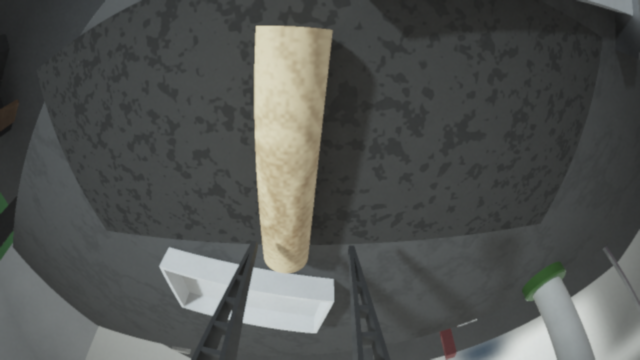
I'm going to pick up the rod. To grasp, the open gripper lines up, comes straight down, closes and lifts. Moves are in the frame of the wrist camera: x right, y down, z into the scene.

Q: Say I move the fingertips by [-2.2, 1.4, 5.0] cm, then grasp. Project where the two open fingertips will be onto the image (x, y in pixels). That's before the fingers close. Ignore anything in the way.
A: [248, 244] and [313, 248]

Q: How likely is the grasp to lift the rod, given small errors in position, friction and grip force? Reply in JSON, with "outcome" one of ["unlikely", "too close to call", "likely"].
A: {"outcome": "likely"}

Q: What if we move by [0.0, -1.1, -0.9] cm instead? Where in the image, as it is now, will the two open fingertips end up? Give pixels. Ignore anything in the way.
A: [252, 229] and [350, 233]
